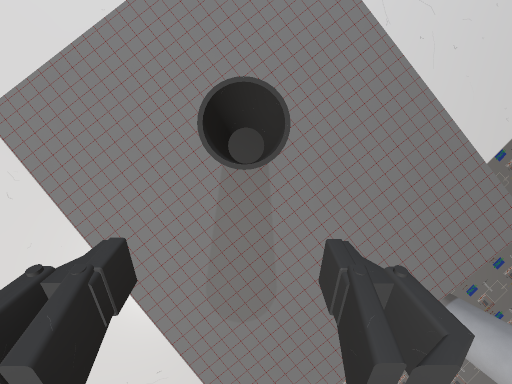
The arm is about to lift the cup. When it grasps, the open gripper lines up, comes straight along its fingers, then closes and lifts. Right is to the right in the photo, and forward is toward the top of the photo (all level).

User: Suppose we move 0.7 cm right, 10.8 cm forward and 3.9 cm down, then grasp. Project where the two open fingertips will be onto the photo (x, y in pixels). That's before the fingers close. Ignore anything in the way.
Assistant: (175, 67) and (313, 70)

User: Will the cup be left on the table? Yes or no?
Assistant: Yes
